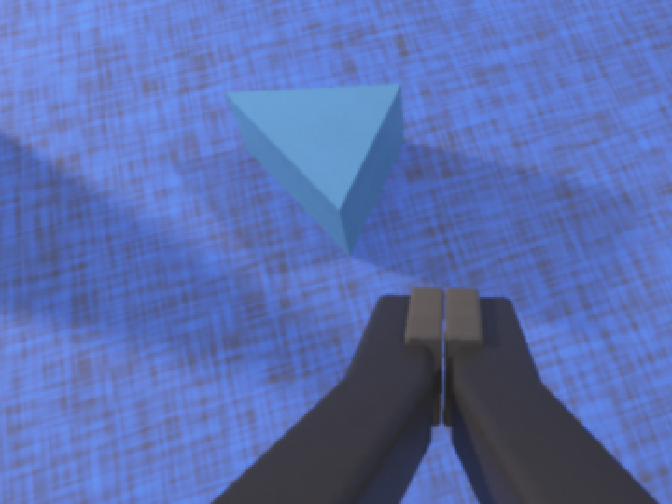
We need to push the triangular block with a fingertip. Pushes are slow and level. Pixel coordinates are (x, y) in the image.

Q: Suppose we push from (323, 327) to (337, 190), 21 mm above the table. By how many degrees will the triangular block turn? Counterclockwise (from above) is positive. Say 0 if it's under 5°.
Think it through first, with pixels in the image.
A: In the image, it goes mostly up.
The center of mass is at (327, 155).
The push's line passes right of the center of mass.
Pushing up, right of the center of mass, turns it counterclockwise.
Answer: 13
